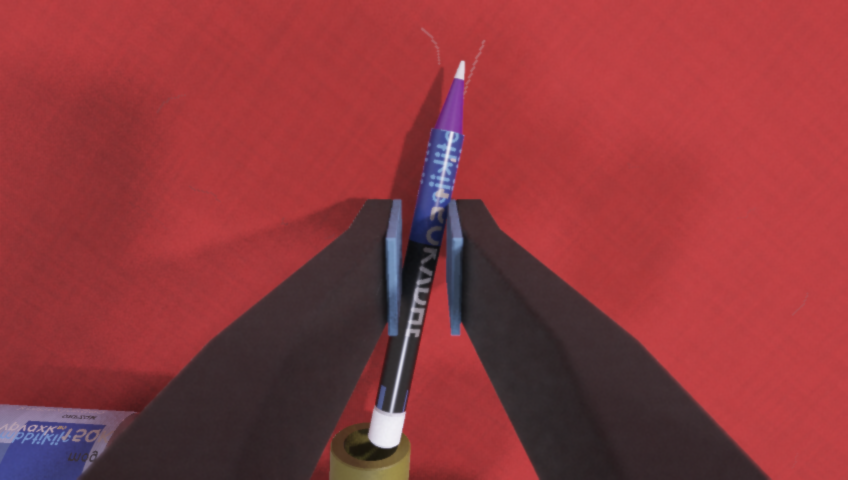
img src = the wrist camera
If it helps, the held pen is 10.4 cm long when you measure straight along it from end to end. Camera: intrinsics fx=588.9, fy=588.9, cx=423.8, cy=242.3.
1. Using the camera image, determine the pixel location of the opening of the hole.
[370, 444]
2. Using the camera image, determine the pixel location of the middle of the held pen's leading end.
[383, 441]
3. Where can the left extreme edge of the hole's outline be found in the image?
[343, 443]
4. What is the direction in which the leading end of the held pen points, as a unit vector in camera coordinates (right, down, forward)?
[-0.20, 0.97, 0.12]
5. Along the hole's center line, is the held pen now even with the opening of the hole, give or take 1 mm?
yes
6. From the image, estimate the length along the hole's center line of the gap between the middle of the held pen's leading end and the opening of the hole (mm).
0.8 mm
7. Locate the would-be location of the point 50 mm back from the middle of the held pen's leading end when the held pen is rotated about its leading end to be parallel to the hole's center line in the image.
[392, 270]
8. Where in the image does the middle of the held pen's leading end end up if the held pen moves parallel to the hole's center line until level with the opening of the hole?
[383, 444]
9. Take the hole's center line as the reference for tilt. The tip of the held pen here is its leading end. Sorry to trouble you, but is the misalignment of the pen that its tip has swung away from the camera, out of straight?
No
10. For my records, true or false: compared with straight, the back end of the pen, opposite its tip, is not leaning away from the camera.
False
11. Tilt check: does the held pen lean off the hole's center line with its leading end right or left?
left
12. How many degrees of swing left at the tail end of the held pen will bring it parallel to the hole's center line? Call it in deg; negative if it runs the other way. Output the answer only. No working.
+8
